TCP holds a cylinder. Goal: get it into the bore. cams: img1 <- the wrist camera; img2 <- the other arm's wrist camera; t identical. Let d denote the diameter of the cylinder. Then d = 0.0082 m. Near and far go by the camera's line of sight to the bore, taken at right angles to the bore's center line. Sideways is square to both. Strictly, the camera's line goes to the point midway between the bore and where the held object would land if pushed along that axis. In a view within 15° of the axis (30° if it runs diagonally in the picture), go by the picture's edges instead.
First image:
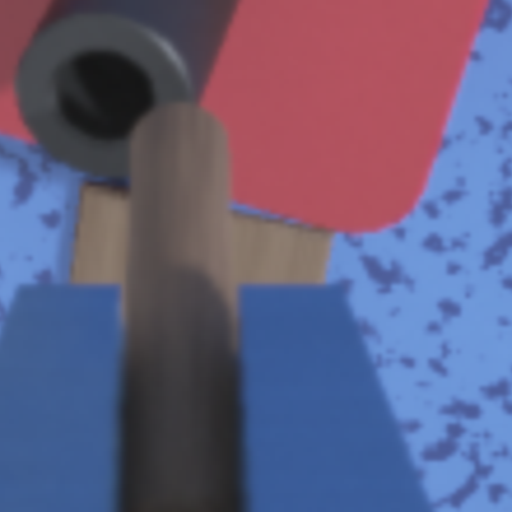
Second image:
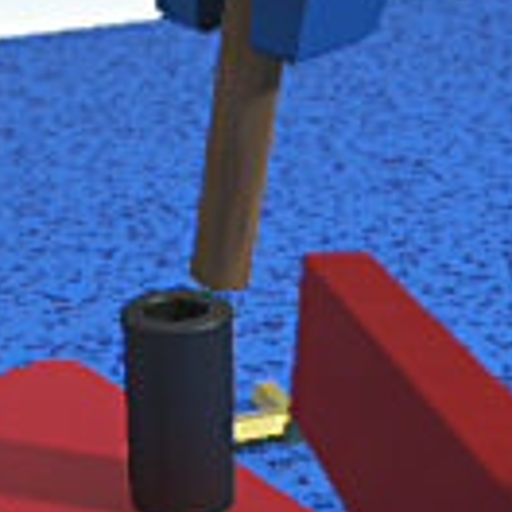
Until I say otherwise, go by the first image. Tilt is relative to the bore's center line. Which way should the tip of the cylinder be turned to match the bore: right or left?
Right

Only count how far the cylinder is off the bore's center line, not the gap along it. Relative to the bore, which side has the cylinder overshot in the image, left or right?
Right
